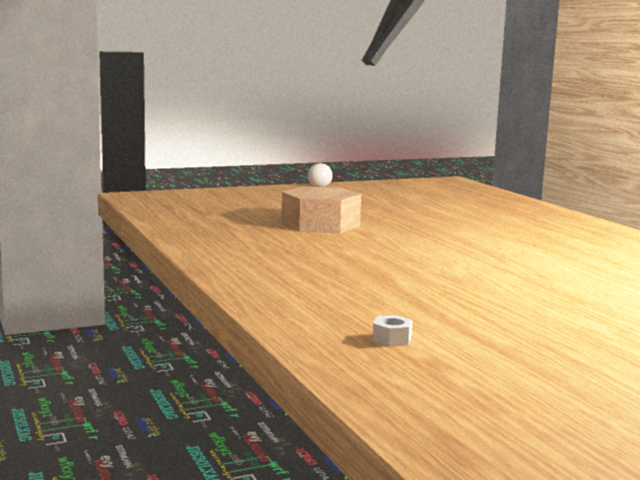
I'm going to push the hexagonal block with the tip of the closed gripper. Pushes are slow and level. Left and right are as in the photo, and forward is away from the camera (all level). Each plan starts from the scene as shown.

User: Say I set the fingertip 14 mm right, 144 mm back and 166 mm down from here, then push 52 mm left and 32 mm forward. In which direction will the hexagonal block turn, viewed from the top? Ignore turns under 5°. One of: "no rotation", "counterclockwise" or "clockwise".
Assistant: no rotation

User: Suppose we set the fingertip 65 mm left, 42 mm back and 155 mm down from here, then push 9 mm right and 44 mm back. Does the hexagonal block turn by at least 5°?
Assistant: No

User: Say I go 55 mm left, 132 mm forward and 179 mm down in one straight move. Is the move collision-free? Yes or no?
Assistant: No
